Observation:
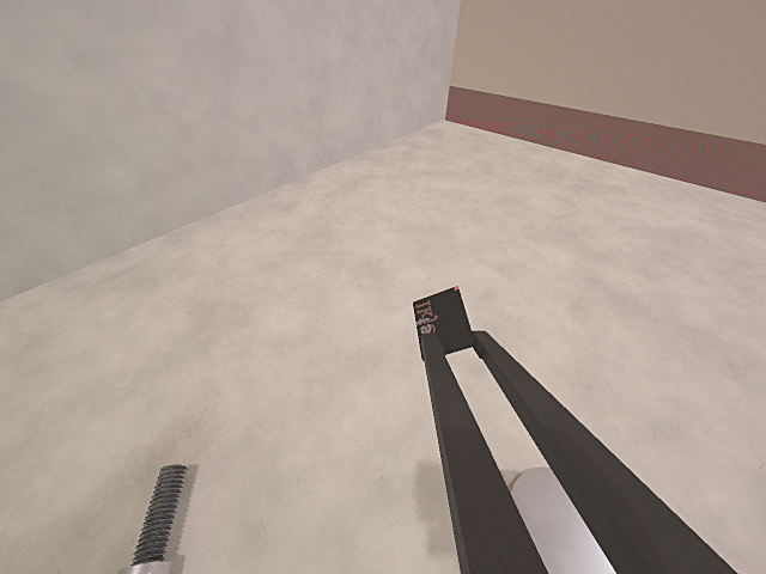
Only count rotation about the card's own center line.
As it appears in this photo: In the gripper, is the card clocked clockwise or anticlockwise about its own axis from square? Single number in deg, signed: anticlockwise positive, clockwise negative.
28.6
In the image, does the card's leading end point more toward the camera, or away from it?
away
